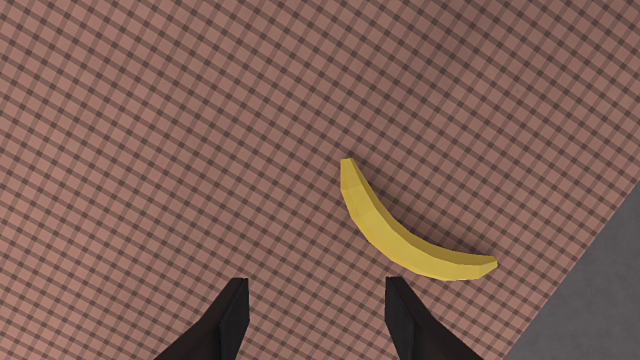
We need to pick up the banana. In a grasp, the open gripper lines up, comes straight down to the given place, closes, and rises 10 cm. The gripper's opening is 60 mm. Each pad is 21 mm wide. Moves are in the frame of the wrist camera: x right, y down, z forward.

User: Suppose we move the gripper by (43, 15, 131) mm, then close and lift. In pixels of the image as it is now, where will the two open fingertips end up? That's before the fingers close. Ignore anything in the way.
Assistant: (332, 254) and (397, 253)

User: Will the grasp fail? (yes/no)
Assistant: yes

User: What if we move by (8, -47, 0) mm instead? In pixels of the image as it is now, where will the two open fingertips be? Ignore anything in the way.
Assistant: (266, 192) and (402, 191)

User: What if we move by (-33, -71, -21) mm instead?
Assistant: (142, 130) and (307, 129)

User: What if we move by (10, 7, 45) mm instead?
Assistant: (285, 279) and (383, 278)

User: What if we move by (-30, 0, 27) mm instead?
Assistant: (207, 277) and (318, 276)

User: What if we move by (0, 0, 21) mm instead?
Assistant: (259, 281) and (375, 280)

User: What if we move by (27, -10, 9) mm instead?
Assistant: (310, 271) and (436, 270)

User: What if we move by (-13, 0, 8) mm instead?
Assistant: (225, 292) and (353, 291)

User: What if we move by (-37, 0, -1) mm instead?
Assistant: (164, 300) and (301, 299)
